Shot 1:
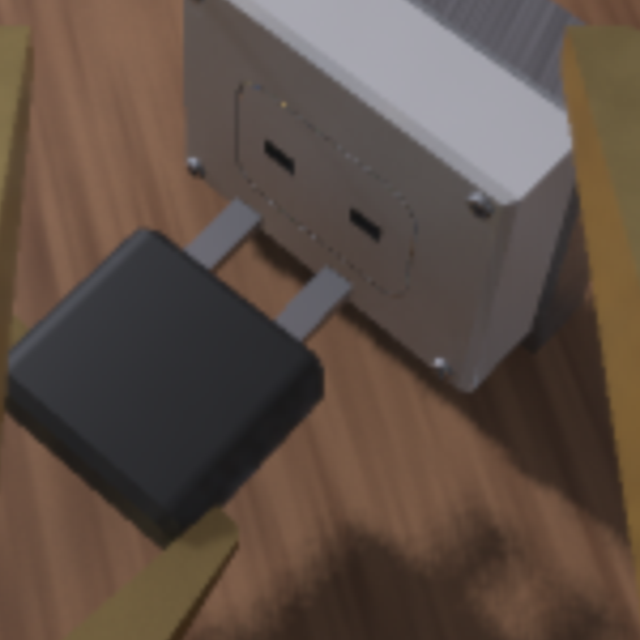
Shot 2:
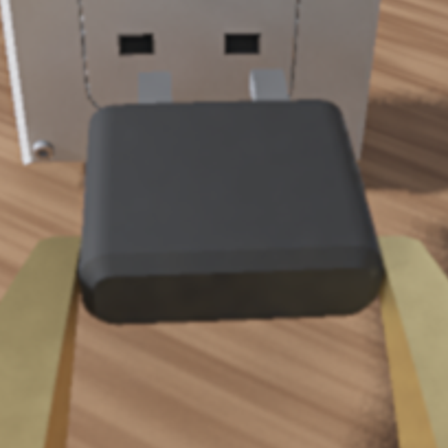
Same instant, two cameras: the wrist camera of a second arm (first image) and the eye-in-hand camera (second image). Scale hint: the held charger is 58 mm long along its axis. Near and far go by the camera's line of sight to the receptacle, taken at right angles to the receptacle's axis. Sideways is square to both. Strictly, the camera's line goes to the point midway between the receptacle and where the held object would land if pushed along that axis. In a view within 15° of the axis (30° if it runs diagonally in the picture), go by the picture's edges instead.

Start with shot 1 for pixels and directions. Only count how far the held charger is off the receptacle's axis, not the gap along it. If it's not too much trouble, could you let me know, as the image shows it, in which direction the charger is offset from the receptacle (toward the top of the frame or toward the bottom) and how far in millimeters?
Toward the bottom of the frame, 4.1 mm
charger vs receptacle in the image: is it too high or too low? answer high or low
low
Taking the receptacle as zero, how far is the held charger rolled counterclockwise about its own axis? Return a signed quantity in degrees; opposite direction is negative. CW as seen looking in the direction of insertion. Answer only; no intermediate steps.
0.0
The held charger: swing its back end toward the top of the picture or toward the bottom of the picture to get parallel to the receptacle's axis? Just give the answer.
up
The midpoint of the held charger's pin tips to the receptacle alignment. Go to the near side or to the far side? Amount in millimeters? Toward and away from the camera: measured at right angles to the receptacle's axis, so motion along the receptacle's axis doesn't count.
0.9 mm to the far side
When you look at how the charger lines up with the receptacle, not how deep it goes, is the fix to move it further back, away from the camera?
Yes
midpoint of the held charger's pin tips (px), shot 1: (294, 244)
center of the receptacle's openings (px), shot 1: (321, 190)
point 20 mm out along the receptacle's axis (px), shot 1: (249, 256)
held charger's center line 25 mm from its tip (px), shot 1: (205, 335)
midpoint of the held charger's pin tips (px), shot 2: (210, 77)
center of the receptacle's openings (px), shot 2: (189, 43)
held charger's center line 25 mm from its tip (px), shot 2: (219, 157)
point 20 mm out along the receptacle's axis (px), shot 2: (189, 96)
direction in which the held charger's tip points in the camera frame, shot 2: [-0.05, -0.70, 0.71]
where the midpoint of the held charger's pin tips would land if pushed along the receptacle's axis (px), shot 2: (209, 46)
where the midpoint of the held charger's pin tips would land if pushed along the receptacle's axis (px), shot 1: (337, 205)
